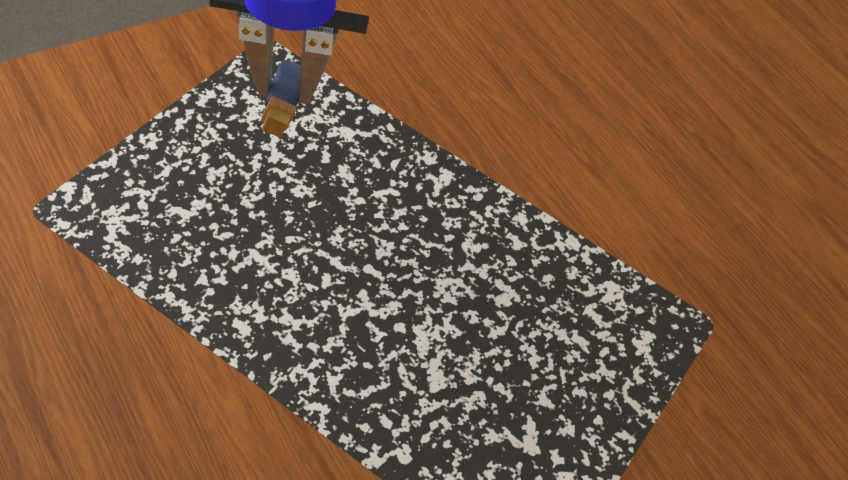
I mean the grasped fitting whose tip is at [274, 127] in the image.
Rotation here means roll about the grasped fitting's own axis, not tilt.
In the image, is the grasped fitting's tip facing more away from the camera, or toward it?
Toward
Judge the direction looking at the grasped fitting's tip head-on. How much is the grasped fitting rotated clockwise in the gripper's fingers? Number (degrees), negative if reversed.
+18
